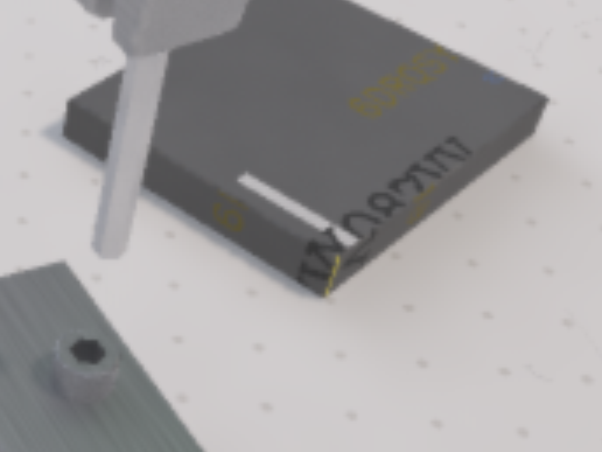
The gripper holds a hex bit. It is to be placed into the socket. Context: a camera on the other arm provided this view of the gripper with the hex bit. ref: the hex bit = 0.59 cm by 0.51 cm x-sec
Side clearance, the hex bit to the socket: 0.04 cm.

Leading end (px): [108, 250]
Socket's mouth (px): [87, 351]
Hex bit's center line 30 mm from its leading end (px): [138, 99]
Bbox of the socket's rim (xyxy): [69, 338, 106, 364]
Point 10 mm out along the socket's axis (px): [96, 310]
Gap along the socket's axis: 23.8 mm
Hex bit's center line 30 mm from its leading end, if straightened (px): [138, 99]
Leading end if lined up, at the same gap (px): [108, 249]
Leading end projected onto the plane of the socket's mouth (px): [88, 352]
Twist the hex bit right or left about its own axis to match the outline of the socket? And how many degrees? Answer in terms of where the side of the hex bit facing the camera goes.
Unclear from this view: somewhere between 28.0° left and 7.0° right. I'd look again from closer, or from another side.
